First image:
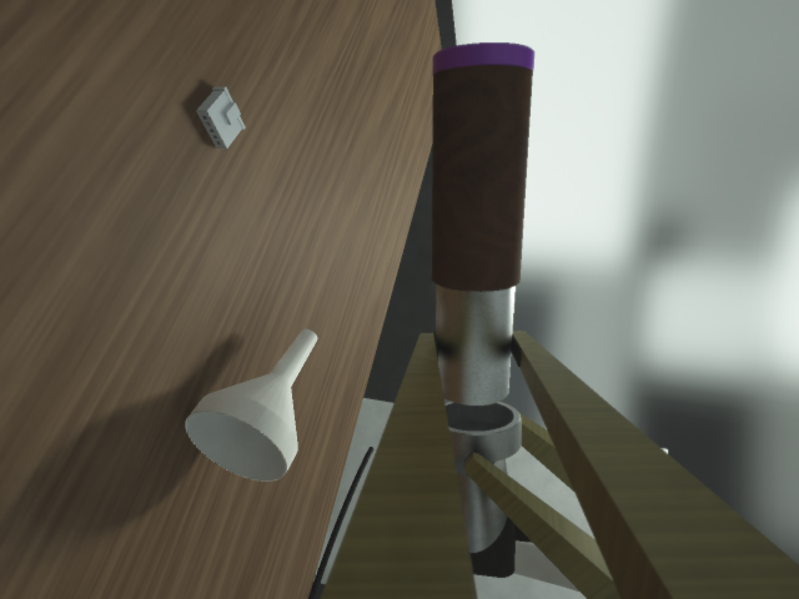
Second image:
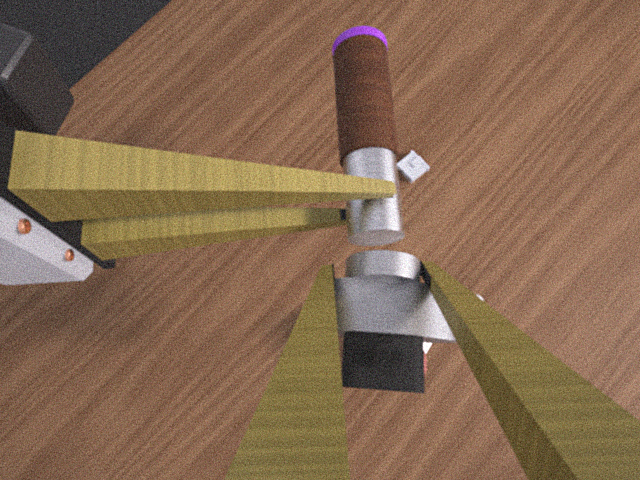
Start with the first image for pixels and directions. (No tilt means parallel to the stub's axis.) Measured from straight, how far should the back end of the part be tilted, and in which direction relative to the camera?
7°, away from the camera
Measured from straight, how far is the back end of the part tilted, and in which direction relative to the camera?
7°, toward the camera
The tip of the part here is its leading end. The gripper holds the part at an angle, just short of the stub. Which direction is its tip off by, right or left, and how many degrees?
Left, 4 degrees
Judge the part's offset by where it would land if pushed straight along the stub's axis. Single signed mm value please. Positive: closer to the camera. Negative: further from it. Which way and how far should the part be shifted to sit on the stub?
1.5
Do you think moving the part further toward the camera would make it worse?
No
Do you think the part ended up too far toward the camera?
No
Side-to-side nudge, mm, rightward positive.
-1.4 mm
